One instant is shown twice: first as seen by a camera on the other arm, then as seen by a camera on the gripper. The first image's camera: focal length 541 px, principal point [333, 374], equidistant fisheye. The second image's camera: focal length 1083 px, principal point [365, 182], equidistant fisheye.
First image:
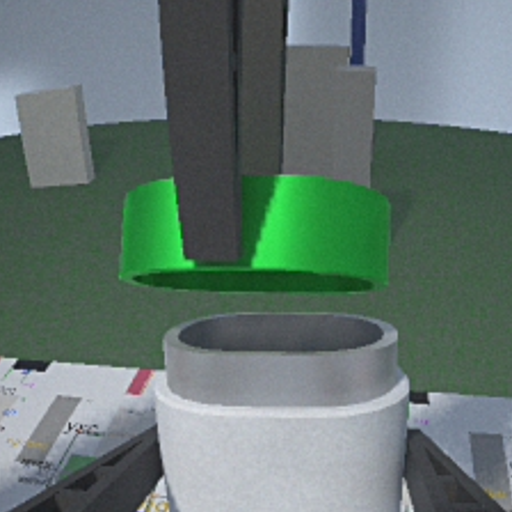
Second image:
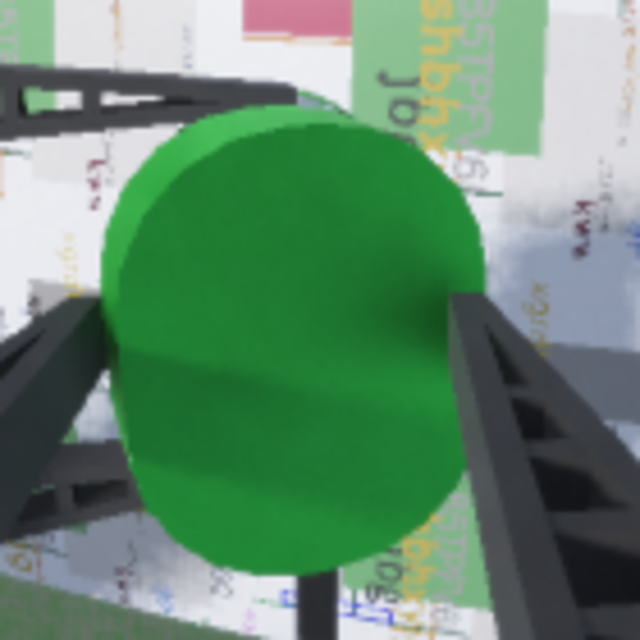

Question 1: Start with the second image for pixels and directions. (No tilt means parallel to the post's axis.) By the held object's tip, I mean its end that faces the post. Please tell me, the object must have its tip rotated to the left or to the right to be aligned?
To the right.
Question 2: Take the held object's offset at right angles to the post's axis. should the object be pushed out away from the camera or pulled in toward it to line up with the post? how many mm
pushed out away from the camera, 5 mm
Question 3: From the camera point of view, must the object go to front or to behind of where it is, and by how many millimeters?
To behind, 5 mm
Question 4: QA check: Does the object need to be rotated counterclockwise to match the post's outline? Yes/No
Yes
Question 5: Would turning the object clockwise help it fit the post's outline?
No.
